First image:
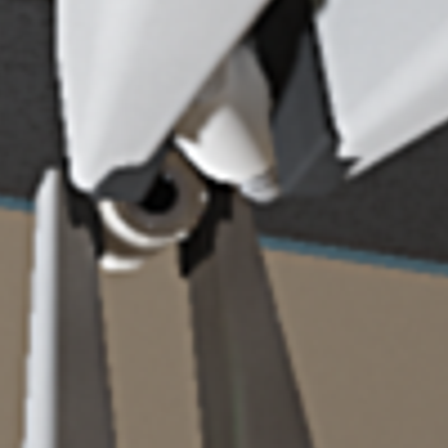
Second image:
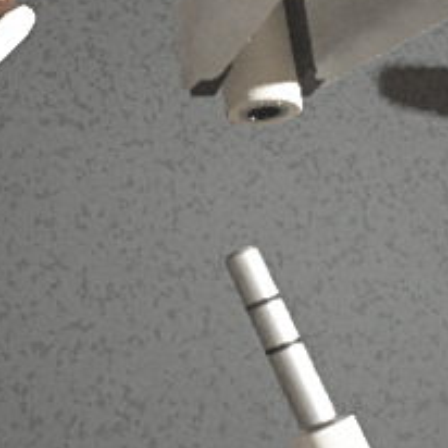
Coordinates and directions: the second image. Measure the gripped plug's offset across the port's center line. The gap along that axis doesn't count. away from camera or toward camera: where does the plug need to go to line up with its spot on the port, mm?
away from camera, 5.0 mm

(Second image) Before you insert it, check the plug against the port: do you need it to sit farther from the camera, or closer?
Farther

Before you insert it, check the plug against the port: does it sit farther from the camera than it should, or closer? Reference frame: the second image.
Closer

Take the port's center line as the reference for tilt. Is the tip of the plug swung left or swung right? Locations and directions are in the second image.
It's swung left.

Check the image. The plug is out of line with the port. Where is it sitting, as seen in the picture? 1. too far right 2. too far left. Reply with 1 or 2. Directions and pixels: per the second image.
2

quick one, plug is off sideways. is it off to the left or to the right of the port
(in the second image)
to the left

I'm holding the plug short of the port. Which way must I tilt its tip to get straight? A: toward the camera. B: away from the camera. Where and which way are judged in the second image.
B
